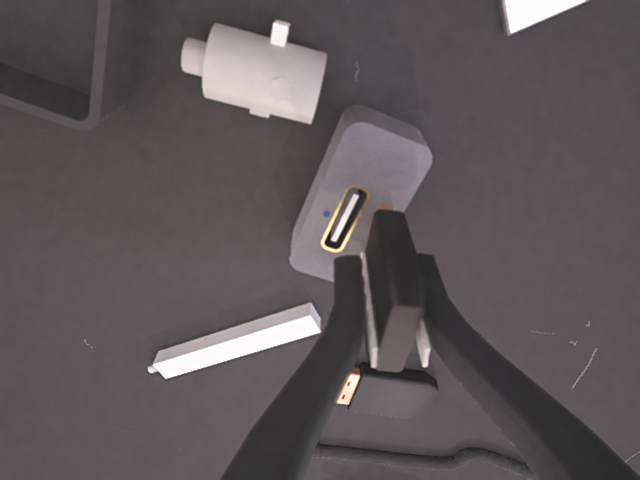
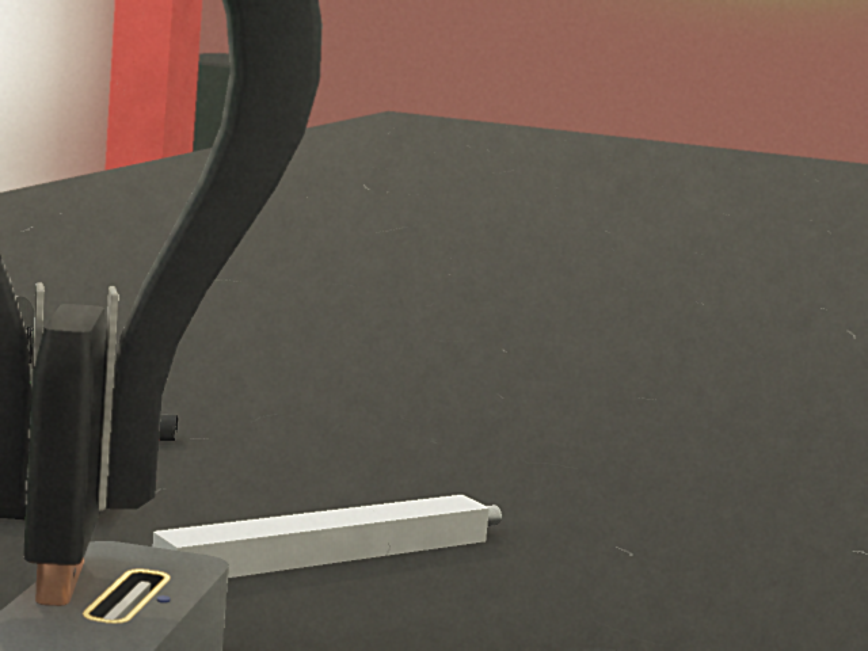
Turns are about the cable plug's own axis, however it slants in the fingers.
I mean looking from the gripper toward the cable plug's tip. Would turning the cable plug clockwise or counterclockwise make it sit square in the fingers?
counterclockwise

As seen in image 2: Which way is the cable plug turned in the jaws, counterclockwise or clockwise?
clockwise
